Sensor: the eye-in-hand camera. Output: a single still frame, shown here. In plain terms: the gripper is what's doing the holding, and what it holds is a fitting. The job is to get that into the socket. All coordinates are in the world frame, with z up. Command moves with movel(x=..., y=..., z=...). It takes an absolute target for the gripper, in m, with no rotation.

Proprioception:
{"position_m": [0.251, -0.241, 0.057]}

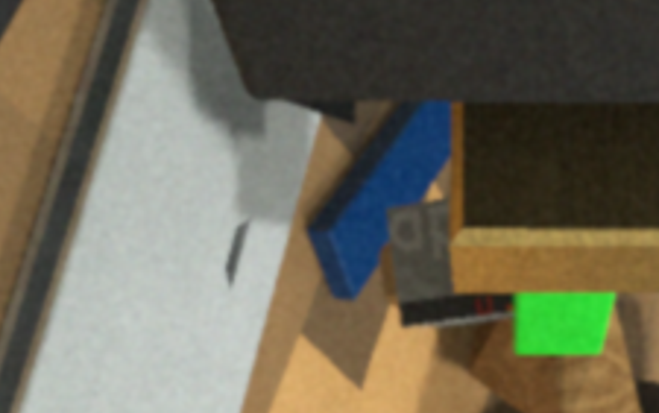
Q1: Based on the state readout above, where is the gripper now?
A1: [0.251, -0.241, 0.057]
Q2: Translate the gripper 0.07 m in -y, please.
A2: movel(x=0.251, y=-0.311, z=0.057)
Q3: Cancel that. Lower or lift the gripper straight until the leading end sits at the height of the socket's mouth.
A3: movel(x=0.251, y=-0.241, z=0.033)
